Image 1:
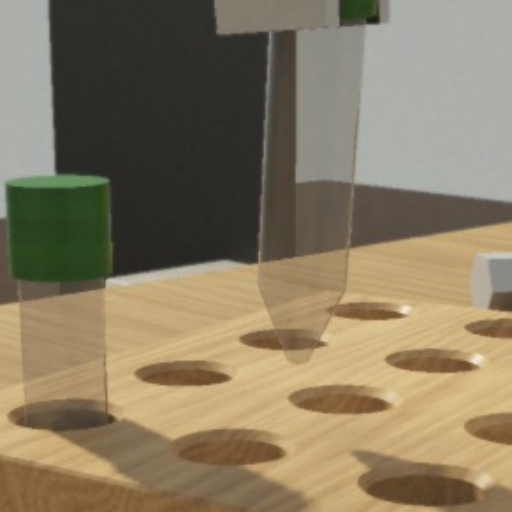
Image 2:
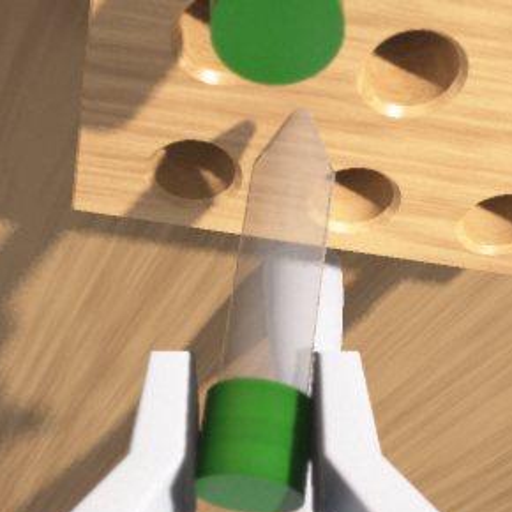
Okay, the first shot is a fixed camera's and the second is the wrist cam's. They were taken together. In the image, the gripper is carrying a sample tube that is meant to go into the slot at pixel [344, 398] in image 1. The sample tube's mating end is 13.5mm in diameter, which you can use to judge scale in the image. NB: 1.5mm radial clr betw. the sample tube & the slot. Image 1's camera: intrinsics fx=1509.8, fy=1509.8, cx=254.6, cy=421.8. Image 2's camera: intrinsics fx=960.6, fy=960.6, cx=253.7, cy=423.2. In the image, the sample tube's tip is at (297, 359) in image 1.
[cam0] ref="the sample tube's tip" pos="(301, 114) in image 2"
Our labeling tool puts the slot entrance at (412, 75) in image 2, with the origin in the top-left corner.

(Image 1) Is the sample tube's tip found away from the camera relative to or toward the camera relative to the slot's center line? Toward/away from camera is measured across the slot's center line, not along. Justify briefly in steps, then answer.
Image 1: tip at (297, 359), slot at (344, 398)
Image 2: tip at (301, 114), slot at (412, 75)
Let g be the gap along the axis, d the offset away from image 1's camera, and s the offset to the right in image 1
s ≈ -7.7 mm
In image 1 it looks 6.0 mm out along the axis: 0.97 g + 0.26 d = 6.0
In image 2 it looks -18.8 mm across the axis (right is positive): 1.0 d + 0.1 s = -18.8
Solving: g = 11.0 mm, d = -18.0 mm
Answer: toward
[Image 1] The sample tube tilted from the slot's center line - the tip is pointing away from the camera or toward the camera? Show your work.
If it were straight, the sample tube would be seen about 77° from end-on
It's seen about 67° from end-on
Its rear end leans 77 - 67 = 10° toward the camera, so its tip points away from the camera
Answer: away
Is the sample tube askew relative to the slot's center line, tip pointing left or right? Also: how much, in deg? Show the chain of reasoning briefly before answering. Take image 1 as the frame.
Tip at (297, 359)
30 mm back along its center line: (308, 170)
If it were straight, that would be at (298, 164)
The difference has a component of 11.3 px right
At about 6.76 px/mm, that's 11.3 / 6.76 = 1.7 mm
Its rear end leans asin(1.7 / 30) = 3° that way, so its tip points left
Answer: left, 3°
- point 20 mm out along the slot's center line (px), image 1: (346, 281)
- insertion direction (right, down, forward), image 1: [0.00, 0.96, 0.27]
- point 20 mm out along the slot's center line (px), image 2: (421, 160)
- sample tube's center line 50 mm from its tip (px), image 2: (263, 383)
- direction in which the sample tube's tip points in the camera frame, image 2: [0.13, -0.91, 0.38]
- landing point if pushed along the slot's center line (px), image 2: (299, 68)
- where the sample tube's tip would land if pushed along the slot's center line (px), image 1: (297, 428)
